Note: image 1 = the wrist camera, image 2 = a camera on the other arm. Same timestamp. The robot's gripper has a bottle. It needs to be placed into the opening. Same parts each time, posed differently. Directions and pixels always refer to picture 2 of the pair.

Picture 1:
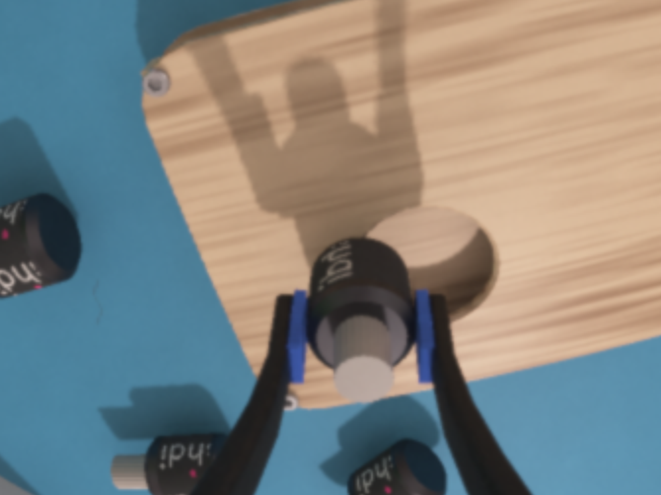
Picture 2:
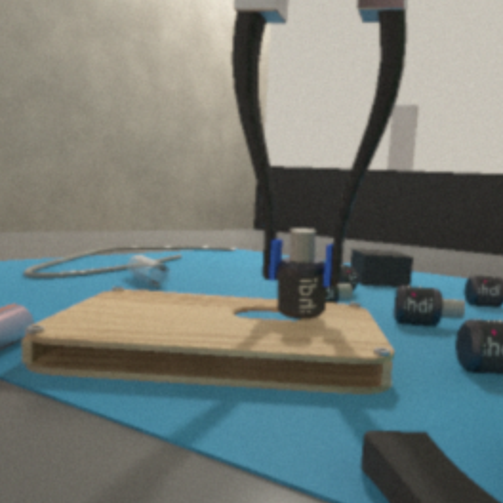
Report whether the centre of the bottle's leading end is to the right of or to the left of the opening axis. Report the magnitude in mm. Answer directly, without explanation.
right, 13.6 mm

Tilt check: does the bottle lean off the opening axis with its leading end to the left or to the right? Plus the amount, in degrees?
right, 2.7 degrees

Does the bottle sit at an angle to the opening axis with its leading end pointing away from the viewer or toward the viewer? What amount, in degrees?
away, 5.0 degrees

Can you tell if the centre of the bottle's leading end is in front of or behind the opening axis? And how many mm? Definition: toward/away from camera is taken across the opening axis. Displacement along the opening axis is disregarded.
in front, 3.3 mm
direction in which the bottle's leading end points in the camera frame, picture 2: [-0.02, 0.97, 0.23]

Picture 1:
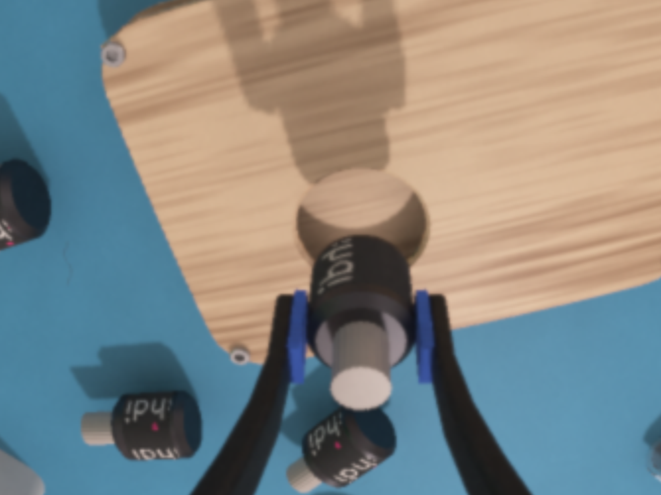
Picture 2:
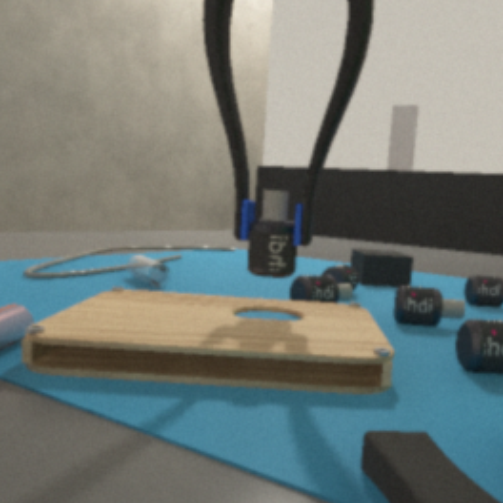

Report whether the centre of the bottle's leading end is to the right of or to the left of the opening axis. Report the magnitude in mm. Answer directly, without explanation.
0.0 mm

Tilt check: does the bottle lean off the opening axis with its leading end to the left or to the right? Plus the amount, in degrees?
0.0 degrees

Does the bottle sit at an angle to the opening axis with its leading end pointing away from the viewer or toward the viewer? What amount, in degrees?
0.0 degrees

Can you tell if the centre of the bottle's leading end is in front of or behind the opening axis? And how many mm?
0.0 mm
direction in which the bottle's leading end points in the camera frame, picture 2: [-0.07, 0.99, 0.14]

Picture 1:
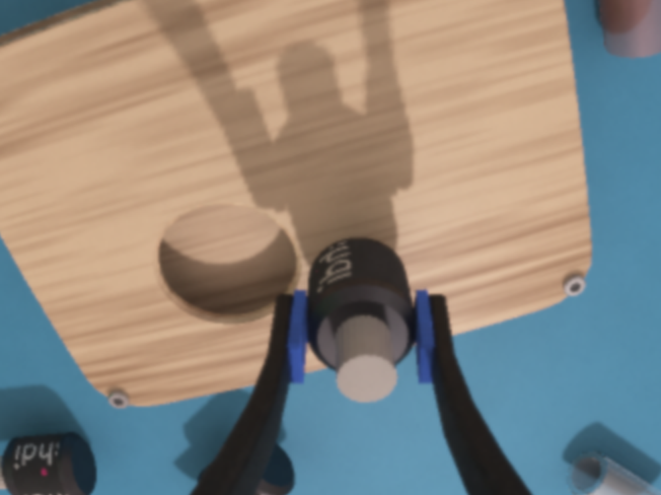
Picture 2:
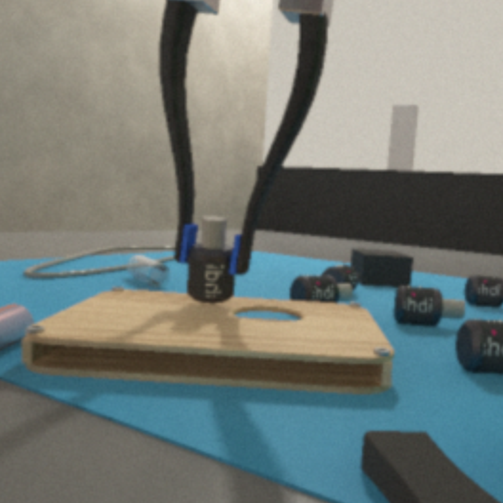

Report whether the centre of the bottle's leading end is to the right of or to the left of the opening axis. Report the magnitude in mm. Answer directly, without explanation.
left, 25.2 mm

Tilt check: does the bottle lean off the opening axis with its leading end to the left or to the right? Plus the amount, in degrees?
left, 0.4 degrees

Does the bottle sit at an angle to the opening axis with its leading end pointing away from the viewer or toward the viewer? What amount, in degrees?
away, 7.2 degrees

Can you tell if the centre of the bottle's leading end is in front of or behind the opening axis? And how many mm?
behind, 10.4 mm
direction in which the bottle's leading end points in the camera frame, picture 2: [-0.09, 0.96, 0.26]

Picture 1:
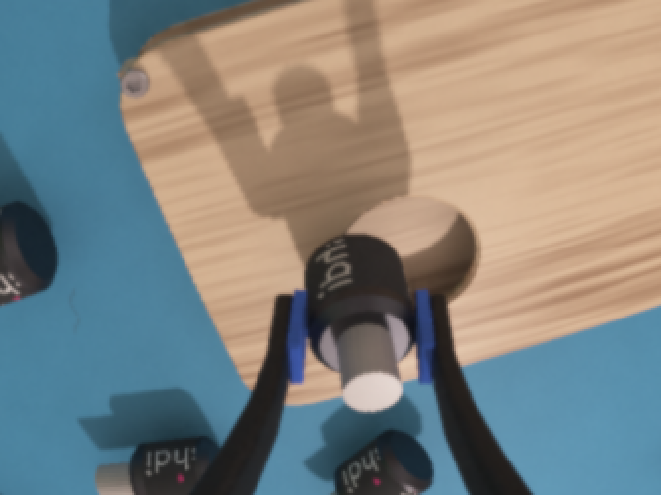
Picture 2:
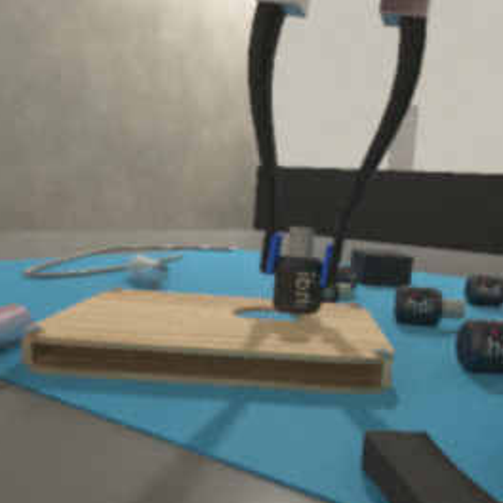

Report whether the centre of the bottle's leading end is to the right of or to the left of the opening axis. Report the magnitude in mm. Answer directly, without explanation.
right, 11.6 mm

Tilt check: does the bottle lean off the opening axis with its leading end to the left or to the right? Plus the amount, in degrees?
0.0 degrees

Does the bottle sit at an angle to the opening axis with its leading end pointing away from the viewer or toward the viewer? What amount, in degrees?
toward, 2.6 degrees

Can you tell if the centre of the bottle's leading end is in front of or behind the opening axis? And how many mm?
in front, 3.7 mm
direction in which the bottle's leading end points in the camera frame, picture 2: [-0.07, 0.99, 0.09]
